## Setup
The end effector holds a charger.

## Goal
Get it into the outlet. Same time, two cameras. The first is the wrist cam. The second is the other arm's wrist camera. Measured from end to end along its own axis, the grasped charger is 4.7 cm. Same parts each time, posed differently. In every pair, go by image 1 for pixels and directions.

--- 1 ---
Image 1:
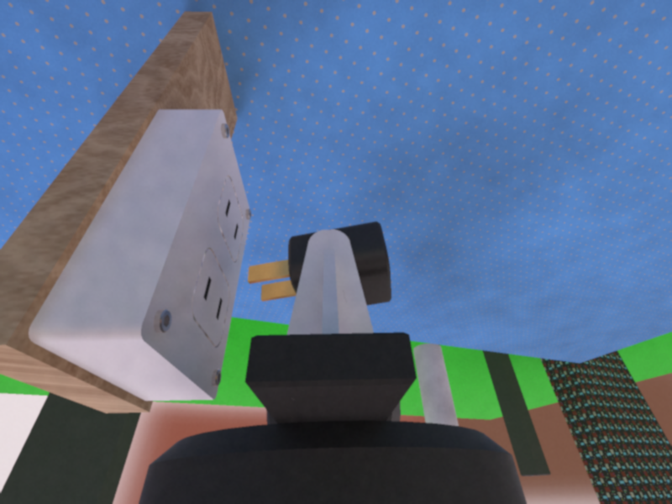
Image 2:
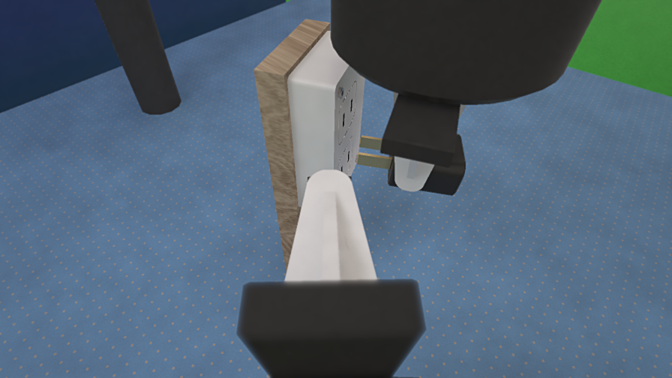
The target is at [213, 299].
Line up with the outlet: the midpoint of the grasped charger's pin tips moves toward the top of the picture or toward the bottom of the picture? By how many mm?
down, 4.6 mm
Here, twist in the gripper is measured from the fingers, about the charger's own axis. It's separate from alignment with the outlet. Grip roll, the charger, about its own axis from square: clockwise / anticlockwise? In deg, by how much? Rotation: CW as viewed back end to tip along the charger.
0 deg
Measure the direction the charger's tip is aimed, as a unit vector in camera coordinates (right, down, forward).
[-0.98, 0.17, 0.07]

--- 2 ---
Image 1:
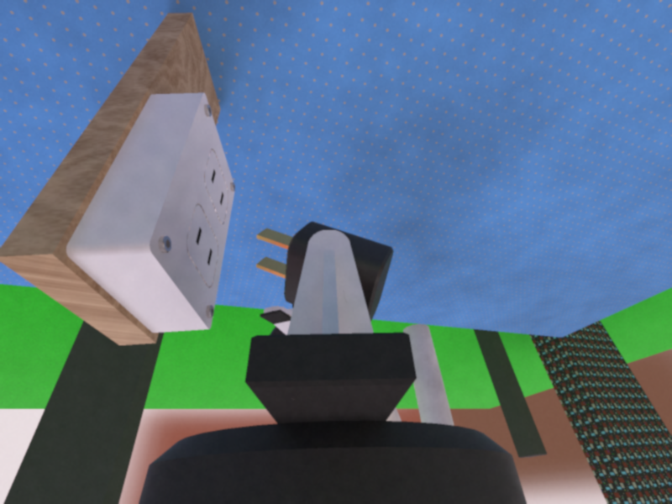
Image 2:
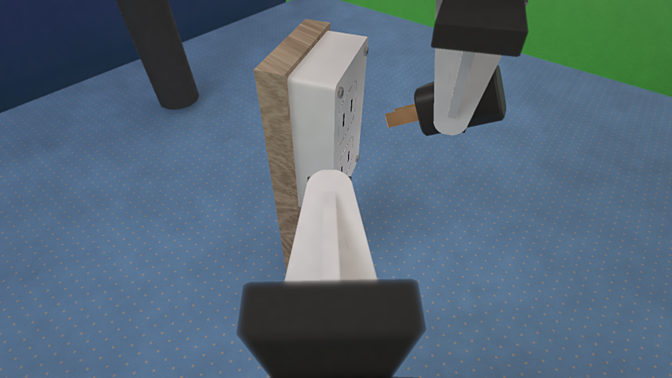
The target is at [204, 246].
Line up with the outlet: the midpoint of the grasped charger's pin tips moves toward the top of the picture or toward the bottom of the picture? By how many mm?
up, 1.3 mm
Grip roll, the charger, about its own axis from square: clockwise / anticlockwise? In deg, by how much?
clockwise, 22 deg
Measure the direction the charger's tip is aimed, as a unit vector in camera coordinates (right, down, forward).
[-0.91, -0.31, 0.26]

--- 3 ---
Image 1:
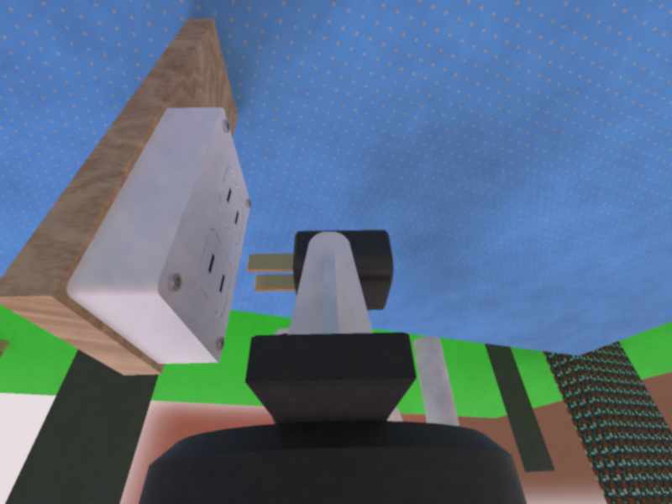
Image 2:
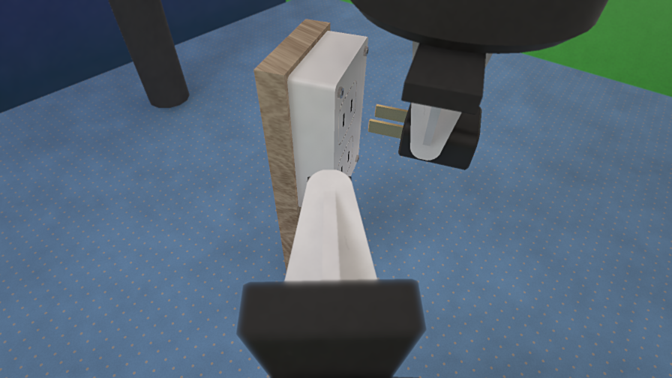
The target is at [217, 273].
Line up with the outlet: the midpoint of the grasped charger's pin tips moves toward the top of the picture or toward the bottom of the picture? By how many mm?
0.0 mm
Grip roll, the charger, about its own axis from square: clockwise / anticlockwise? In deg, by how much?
0 deg
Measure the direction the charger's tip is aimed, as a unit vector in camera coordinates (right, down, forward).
[-1.00, 0.02, -0.02]

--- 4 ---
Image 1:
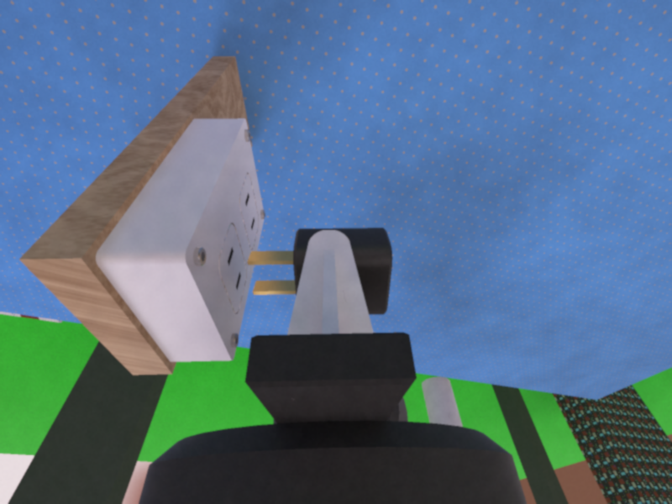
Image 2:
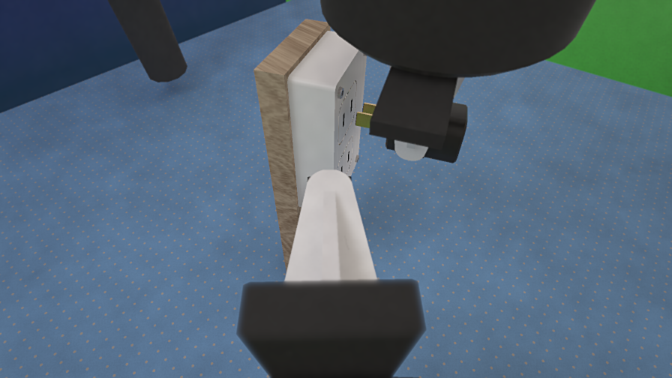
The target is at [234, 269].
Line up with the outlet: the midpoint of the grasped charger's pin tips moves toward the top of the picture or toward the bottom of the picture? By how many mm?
up, 1.5 mm
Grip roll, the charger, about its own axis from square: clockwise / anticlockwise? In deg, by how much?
clockwise, 21 deg
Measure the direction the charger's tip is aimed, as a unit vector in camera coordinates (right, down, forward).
[-1.00, 0.01, -0.02]

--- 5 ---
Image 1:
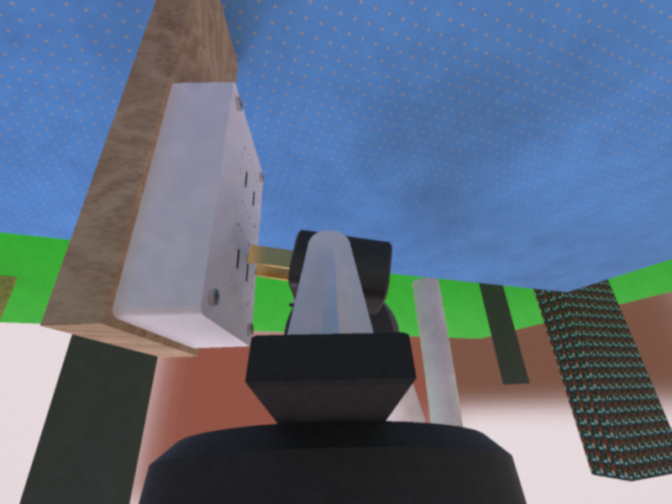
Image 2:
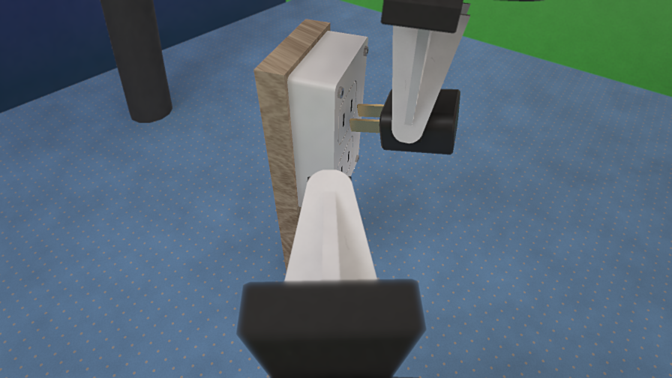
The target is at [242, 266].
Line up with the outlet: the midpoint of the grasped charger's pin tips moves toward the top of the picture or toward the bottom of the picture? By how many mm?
down, 1.7 mm
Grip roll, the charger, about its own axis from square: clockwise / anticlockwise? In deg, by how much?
anticlockwise, 13 deg
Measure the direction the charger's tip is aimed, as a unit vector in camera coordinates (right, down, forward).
[-0.99, -0.14, 0.05]
